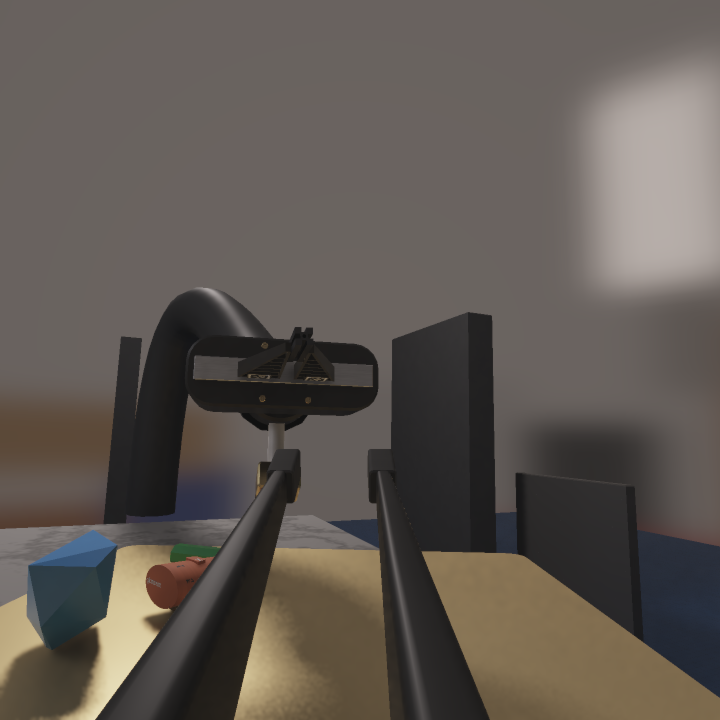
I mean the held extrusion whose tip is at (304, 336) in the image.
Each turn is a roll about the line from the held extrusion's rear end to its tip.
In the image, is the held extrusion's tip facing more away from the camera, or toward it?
toward
